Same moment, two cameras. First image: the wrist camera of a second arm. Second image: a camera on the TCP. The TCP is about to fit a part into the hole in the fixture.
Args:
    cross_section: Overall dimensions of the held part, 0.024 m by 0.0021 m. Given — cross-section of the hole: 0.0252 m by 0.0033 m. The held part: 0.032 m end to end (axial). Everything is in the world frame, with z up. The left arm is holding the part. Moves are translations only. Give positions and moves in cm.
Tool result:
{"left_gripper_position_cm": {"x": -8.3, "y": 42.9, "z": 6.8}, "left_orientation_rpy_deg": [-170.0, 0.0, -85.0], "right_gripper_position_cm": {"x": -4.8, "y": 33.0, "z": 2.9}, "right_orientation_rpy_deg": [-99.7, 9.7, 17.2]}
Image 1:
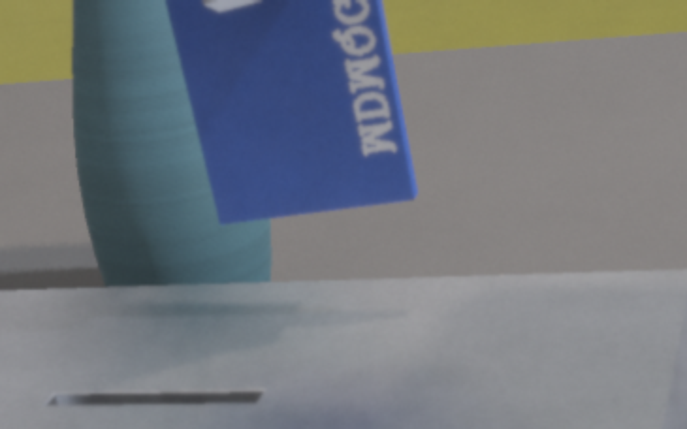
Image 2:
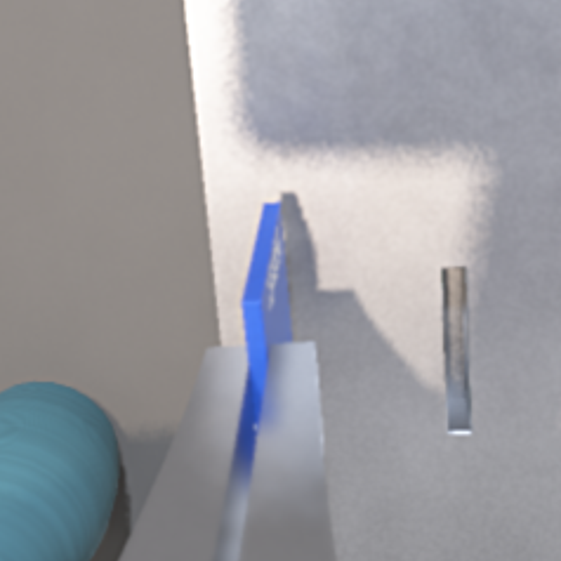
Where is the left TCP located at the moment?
{"x": -8.3, "y": 42.9, "z": 6.8}
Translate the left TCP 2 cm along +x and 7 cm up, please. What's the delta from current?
{"x": 2.0, "y": 0.0, "z": 7.0}
